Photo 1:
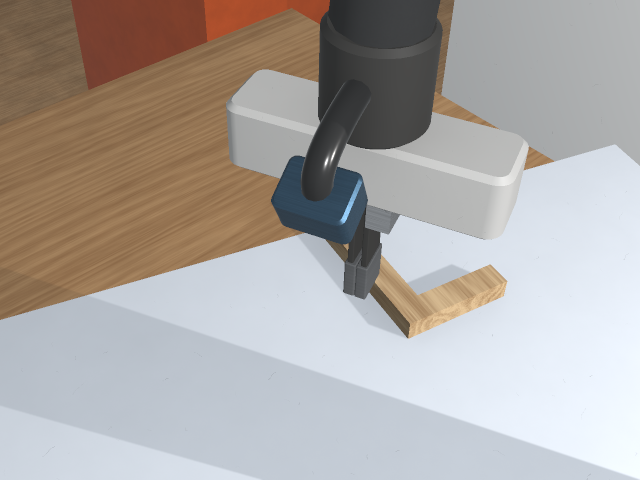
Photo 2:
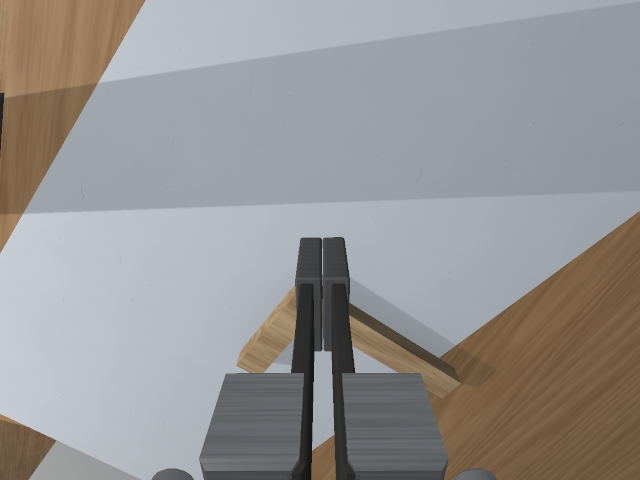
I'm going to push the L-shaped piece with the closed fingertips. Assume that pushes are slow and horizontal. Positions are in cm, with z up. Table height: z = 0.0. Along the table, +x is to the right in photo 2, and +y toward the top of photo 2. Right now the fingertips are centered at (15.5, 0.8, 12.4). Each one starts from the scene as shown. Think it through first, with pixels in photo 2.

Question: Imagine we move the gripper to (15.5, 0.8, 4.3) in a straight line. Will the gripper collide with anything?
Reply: Path of the gripper's tip: (322, 270) to (322, 192)
Height above the table: 12.4 cm to 4.3 cm
Nothing is in the way.
Answer: No.

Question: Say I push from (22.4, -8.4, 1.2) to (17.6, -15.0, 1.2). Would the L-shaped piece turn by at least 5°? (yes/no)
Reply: Center of mass: (344, 338)
Path: (418, 303) to (348, 371)
Looking along the push, its line passes 2.0 cm left of the center of mass.
Pushing on the left turns it clockwise.
Answer: yes

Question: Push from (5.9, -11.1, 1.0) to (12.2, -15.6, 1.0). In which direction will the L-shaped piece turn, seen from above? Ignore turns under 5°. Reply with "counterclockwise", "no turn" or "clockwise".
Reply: Center of mass: (344, 338)
Path: (194, 330) to (280, 375)
Looking along the push, its line passes 5.9 cm right of the center of mass.
Pushing on the right turns it counterclockwise.
Answer: counterclockwise
